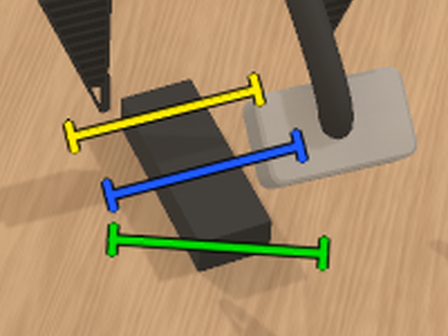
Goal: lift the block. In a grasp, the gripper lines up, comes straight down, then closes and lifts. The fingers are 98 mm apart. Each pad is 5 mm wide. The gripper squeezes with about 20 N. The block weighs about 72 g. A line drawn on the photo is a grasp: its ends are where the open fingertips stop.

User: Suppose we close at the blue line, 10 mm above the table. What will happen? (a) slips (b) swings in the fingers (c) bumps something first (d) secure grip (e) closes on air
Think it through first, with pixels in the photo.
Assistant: Open fingertips: [110, 195] and [299, 145]
Way in: clear.
The fingers overlap it by 11 mm from their tips.
Width at the pads: 36 mm
Once gripped, the pads press on it head-on.
Weight: about 72 g
Center of mass: [194, 173], 0 mm horizontally from the middle of where it's gripped
The pads can hold that.
Answer: d
